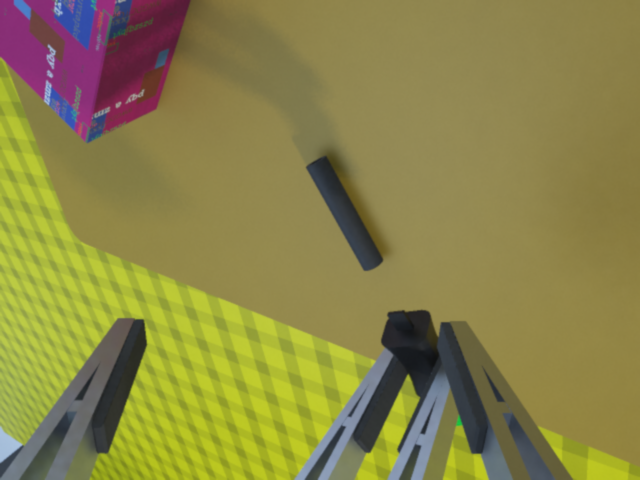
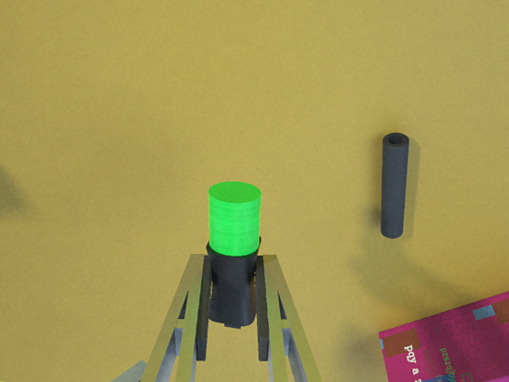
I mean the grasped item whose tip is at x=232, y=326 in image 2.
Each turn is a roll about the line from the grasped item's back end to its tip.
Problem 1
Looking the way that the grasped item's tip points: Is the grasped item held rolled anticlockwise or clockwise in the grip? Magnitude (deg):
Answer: clockwise, 13 degrees

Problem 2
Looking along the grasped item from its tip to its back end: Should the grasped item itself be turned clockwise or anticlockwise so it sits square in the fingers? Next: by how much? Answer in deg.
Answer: clockwise, 13 degrees

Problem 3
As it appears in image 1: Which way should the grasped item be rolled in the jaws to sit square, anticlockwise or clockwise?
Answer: clockwise
